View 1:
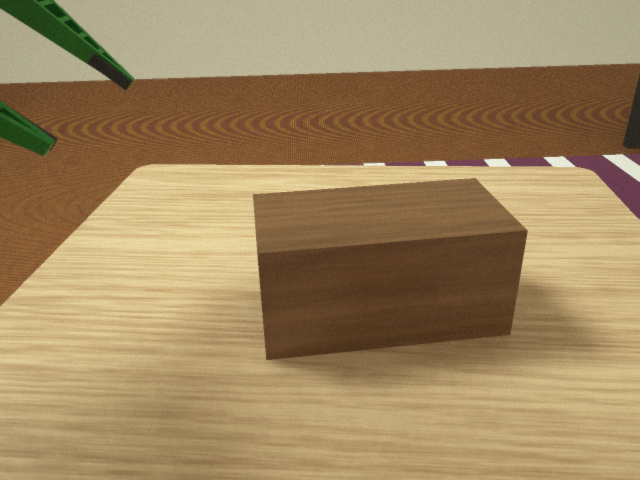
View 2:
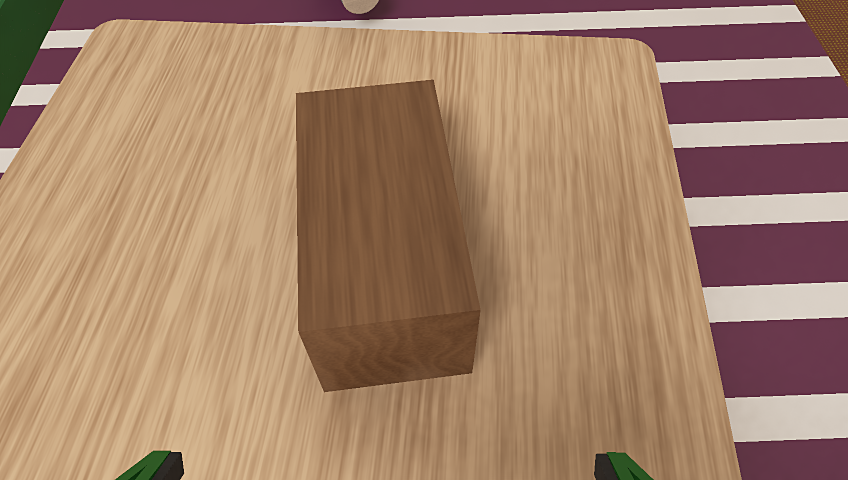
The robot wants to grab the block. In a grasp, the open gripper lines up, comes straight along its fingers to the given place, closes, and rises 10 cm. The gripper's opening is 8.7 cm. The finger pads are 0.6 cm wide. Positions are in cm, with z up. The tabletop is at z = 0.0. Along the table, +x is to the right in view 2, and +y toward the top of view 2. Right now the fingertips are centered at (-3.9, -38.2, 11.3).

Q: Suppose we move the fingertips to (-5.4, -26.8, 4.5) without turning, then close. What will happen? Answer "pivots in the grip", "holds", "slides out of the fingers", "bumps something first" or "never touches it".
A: holds

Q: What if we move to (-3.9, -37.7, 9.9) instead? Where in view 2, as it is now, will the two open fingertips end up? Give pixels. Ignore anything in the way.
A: (209, 453) and (577, 455)

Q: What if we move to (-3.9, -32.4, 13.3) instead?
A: (209, 191) and (573, 189)

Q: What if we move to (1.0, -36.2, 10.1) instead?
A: (414, 389) and (770, 389)

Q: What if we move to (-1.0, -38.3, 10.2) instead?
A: (324, 476) and (710, 478)

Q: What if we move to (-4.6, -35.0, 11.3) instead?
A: (184, 323) and (542, 323)

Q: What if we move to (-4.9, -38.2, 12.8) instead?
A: (105, 442) and (558, 443)

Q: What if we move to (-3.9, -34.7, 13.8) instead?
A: (181, 260) and (593, 259)
